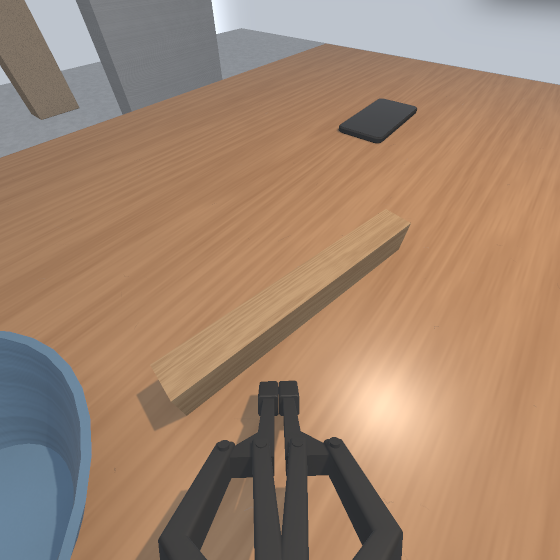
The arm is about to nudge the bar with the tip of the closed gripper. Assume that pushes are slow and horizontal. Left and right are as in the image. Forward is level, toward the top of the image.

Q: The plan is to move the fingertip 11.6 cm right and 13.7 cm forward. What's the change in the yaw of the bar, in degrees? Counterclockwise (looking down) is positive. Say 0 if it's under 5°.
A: 0

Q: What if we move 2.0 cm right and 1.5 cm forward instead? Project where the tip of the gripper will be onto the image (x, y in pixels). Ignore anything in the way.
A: (311, 364)

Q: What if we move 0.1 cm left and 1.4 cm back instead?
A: (276, 416)

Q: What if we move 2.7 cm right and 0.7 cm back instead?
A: (325, 403)

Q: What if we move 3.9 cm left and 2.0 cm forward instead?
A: (218, 357)

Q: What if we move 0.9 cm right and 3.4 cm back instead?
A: (295, 458)
